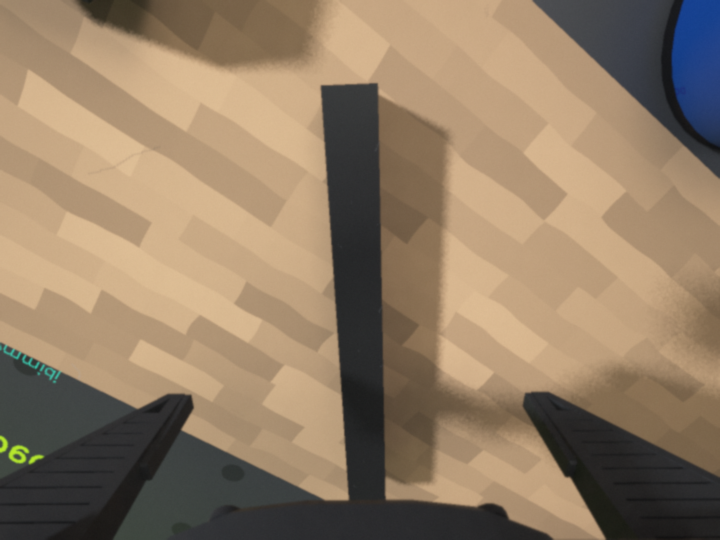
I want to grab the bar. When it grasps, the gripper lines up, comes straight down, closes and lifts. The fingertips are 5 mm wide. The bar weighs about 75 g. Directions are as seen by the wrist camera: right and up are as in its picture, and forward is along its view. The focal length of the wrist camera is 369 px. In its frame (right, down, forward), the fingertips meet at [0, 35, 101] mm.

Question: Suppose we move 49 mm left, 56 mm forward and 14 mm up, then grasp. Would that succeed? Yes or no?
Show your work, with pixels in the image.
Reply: Open fingertips: [137, 321] and [349, 320]
Their height above the table: 10 mm
Way in: a finger hits the bar at [352, 338].
Answer: No
